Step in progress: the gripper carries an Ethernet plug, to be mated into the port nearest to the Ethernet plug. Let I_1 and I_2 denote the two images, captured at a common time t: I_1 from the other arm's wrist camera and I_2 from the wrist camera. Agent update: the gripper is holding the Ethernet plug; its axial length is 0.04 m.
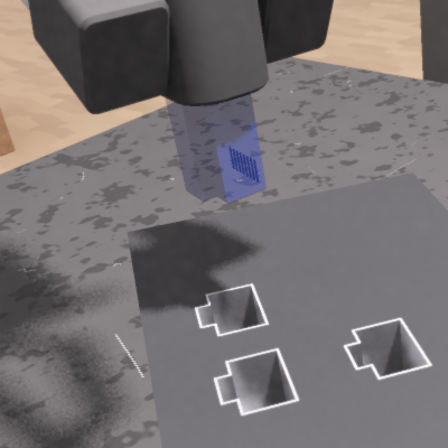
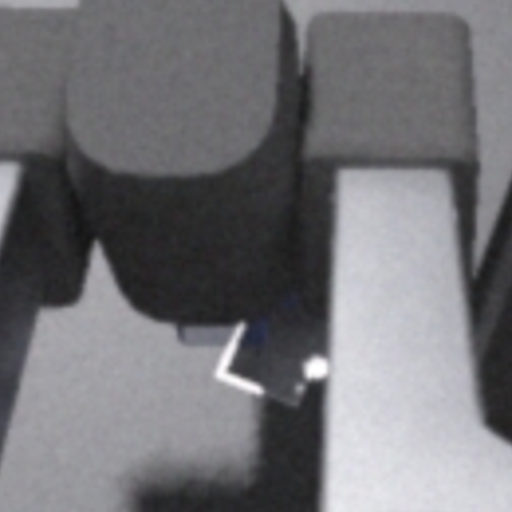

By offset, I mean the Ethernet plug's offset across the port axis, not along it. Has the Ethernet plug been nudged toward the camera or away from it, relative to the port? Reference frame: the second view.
Toward it

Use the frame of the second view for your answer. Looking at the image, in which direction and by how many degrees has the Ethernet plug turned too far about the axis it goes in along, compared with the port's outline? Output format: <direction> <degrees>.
counterclockwise 21

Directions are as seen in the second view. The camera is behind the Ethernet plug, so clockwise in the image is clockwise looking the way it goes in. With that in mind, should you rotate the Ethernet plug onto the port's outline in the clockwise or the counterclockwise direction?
Rotate it in the clockwise direction.

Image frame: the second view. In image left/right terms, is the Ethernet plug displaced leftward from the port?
Yes
